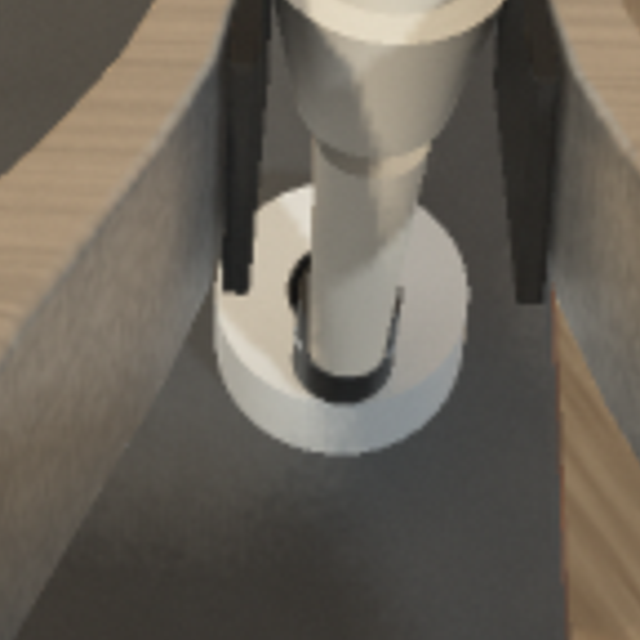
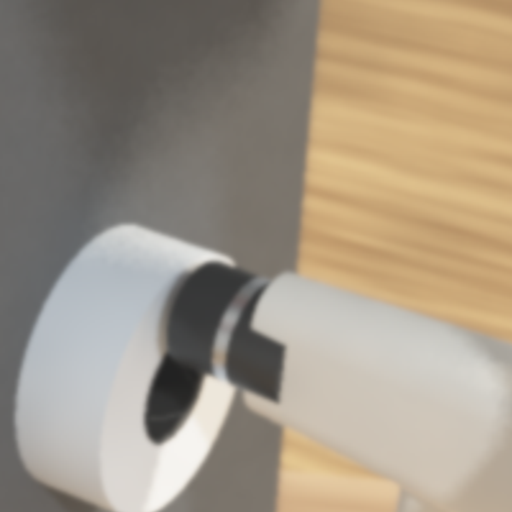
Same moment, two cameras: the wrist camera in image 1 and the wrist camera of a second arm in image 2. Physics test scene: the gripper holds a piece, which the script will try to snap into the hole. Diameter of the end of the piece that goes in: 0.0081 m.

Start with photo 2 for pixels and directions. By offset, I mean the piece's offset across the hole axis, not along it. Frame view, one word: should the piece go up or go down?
down
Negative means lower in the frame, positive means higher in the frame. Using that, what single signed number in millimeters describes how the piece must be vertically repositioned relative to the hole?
-5.9 mm
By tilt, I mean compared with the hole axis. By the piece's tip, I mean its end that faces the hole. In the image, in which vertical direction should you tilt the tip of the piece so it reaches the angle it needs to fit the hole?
Down
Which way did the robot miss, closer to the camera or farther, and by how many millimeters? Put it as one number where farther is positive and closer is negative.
-4.5 mm
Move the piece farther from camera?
Yes
